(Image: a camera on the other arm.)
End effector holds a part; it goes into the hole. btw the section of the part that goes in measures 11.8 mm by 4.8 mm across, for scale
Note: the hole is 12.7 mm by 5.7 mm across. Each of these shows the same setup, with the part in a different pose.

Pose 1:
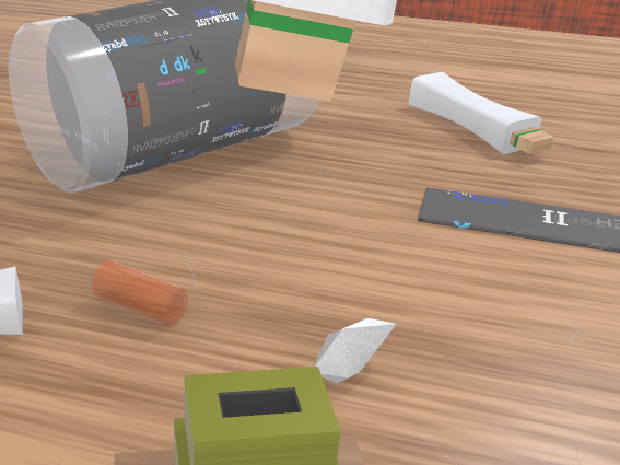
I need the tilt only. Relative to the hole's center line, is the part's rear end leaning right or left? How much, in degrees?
11 degrees right

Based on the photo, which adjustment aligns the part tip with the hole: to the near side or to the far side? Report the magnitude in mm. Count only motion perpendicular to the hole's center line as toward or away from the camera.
3 mm to the far side
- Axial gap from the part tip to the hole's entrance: 54 mm

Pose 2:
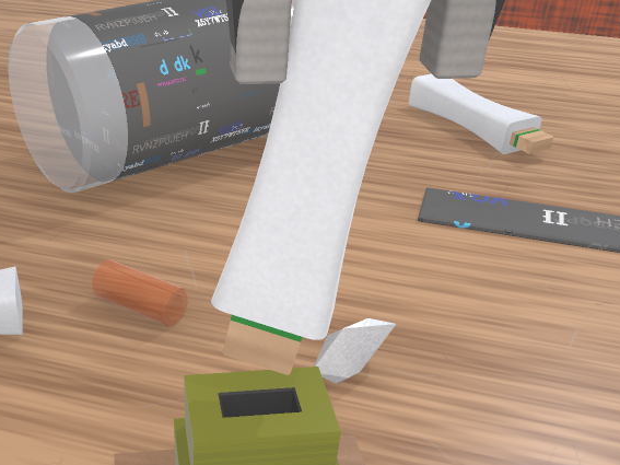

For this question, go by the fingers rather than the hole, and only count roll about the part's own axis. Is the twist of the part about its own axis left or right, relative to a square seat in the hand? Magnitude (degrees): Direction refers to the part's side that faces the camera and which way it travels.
22 degrees left

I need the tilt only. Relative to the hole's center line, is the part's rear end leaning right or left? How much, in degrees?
10 degrees right

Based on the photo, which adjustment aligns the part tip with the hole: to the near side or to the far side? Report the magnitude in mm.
4 mm to the near side
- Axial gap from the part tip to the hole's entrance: 6 mm

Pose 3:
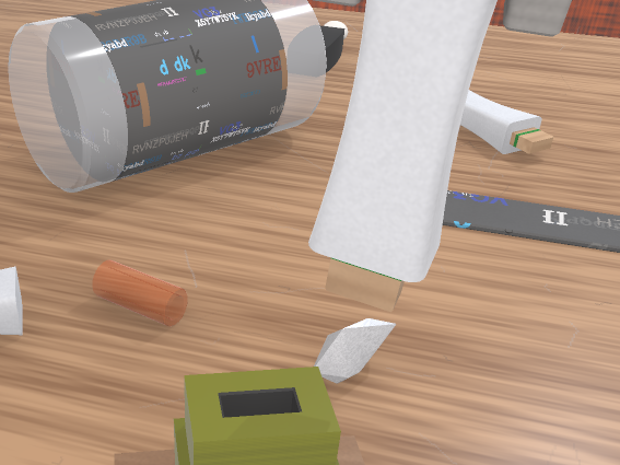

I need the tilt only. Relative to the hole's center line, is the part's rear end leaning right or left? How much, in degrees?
3 degrees right

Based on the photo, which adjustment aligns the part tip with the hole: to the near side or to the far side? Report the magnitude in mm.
13 mm to the near side
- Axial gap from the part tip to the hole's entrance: 15 mm

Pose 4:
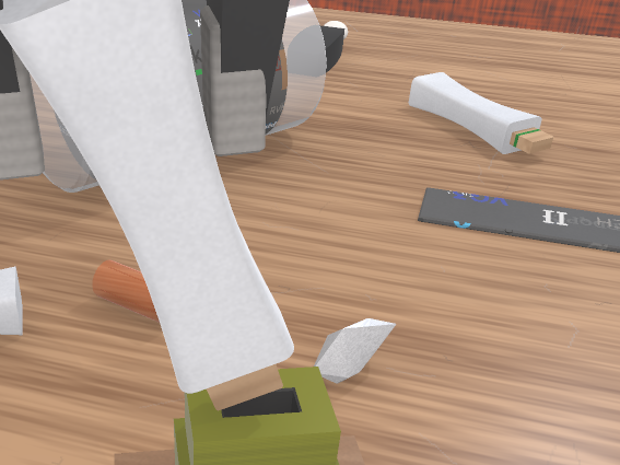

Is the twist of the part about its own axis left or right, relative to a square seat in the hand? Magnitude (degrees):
1 degree right

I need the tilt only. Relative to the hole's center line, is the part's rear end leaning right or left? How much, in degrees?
16 degrees left

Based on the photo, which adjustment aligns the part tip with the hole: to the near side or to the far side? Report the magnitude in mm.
0 mm
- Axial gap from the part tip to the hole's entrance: 3 mm

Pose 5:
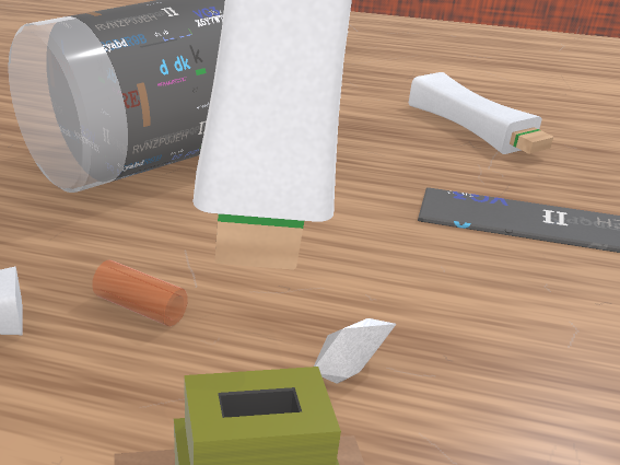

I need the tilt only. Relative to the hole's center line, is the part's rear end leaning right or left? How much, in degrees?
4 degrees right

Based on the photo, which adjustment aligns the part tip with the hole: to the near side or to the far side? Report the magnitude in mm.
0 mm
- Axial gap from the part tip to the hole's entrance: 28 mm

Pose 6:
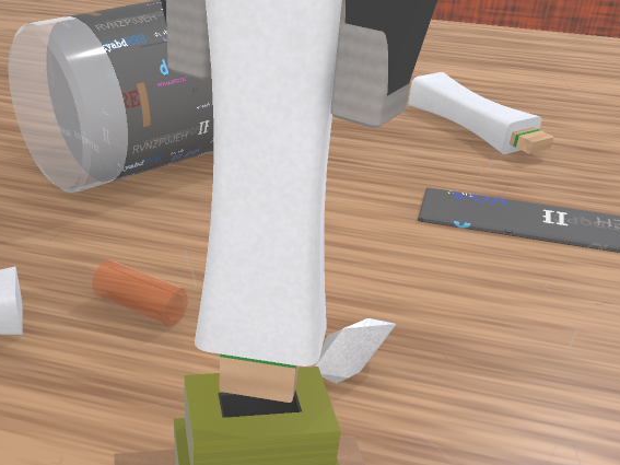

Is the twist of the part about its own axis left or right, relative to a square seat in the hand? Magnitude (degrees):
24 degrees right

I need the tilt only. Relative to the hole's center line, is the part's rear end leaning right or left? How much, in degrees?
0 degrees

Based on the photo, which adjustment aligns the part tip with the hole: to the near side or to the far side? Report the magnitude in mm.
4 mm to the far side
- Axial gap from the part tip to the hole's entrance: 6 mm

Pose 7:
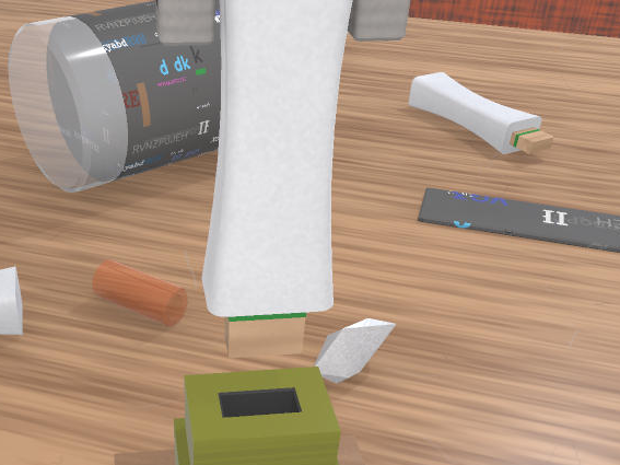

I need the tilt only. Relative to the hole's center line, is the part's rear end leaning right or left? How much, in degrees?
0 degrees

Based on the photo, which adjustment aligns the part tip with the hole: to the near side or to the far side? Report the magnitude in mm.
0 mm
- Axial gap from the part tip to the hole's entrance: 12 mm

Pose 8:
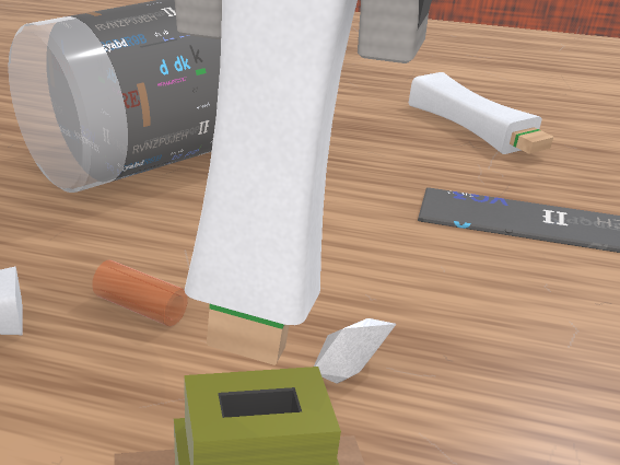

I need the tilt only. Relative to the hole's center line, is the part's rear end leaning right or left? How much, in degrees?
4 degrees right

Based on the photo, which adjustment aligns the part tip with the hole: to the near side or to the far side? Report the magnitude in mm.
0 mm
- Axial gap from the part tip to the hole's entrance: 11 mm
